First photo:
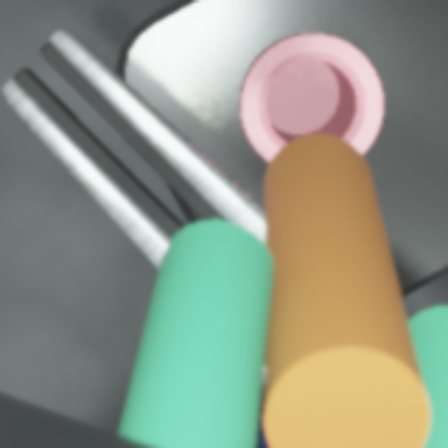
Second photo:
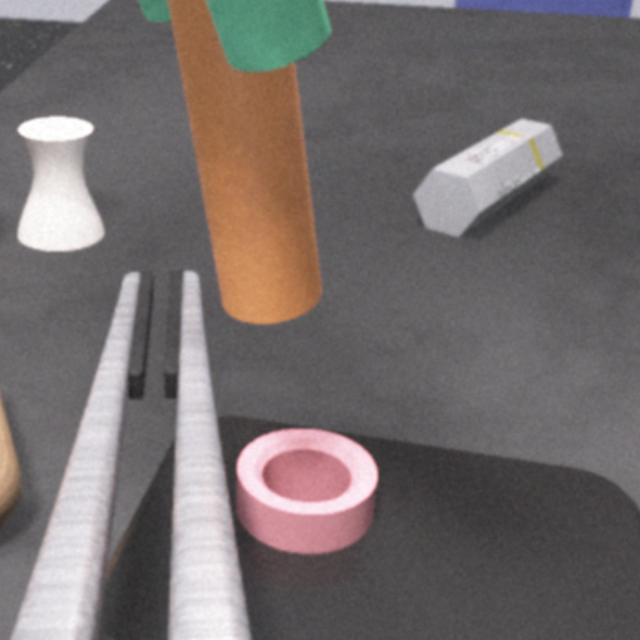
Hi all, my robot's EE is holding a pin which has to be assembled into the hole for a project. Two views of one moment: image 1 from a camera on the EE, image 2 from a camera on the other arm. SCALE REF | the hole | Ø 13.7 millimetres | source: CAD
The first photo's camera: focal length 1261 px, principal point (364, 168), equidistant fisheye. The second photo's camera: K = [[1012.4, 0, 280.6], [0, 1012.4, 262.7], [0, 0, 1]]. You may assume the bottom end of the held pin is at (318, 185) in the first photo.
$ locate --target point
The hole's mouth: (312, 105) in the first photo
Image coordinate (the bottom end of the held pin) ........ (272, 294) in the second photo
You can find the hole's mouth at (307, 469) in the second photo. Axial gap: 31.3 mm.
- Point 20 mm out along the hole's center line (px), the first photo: (327, 117)
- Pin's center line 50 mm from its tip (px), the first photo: (341, 370)
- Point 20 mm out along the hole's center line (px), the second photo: (314, 354)
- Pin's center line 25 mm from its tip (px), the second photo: (246, 123)
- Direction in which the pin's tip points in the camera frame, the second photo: [0.12, 0.85, 0.51]
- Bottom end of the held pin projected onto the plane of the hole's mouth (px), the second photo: (263, 484)
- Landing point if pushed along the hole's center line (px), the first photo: (296, 155)

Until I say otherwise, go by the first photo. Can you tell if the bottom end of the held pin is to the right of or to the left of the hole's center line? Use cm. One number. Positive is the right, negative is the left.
-0.2

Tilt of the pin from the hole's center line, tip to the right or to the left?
Right

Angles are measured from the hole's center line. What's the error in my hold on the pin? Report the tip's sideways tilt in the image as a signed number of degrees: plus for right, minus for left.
3°

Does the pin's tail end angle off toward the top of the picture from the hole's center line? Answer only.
No

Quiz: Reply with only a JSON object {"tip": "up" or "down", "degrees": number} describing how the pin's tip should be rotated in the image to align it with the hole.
{"tip": "down", "degrees": 11}

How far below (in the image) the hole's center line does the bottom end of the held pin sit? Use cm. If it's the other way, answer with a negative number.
+0.7

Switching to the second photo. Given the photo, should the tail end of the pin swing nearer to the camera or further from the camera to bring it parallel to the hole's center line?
Further

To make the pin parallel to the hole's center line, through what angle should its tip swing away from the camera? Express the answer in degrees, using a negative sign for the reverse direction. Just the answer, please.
-6
